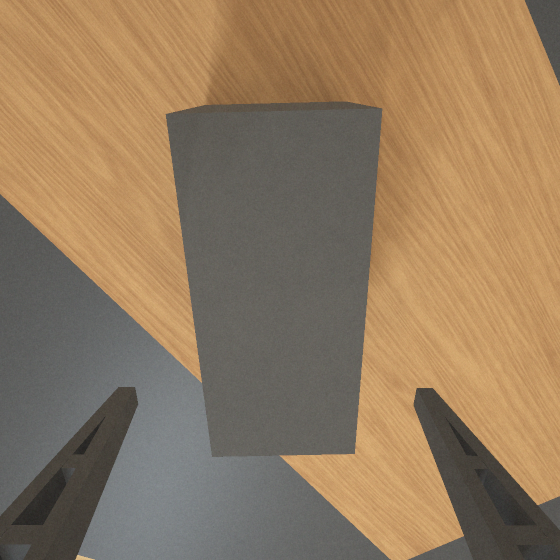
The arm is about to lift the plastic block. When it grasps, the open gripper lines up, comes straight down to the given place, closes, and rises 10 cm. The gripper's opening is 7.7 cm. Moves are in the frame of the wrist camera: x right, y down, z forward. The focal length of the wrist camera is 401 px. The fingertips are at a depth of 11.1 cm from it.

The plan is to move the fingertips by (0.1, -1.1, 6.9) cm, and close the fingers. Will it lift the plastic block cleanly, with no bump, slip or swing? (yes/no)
yes

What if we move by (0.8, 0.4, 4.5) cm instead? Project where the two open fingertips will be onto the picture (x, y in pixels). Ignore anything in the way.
(198, 373) and (396, 373)

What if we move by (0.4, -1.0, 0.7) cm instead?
(160, 353) and (421, 354)

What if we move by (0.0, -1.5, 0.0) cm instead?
(136, 340) and (414, 341)

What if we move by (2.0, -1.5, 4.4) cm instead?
(229, 322) and (429, 323)

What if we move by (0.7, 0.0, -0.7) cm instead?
(152, 403) and (449, 404)

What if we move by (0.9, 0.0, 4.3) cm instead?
(201, 363) and (401, 363)

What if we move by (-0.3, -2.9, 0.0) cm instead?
(125, 290) and (403, 292)

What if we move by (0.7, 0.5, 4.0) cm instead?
(193, 378) and (397, 379)
